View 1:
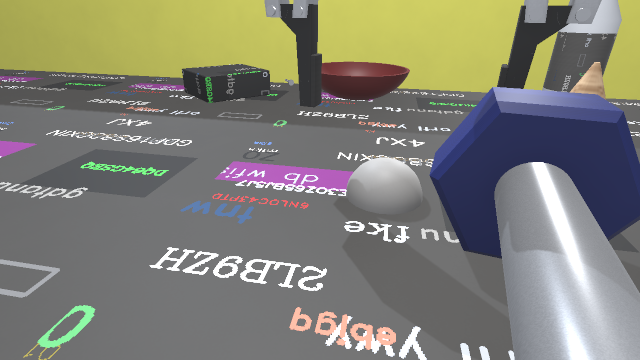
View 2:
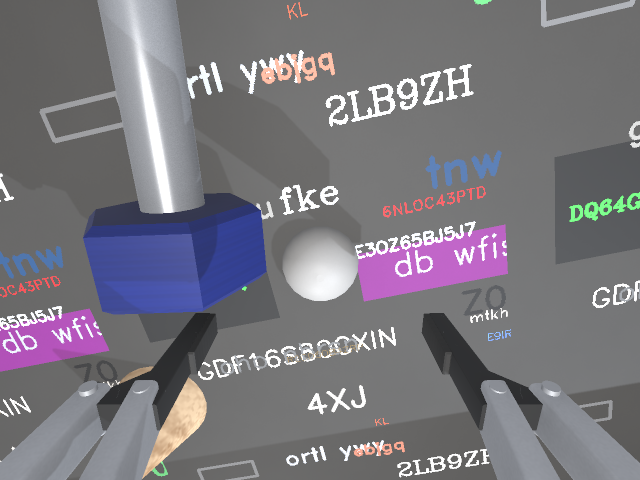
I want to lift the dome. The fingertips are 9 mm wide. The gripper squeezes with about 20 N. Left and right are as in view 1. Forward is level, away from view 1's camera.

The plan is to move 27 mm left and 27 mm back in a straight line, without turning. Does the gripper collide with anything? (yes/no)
yes
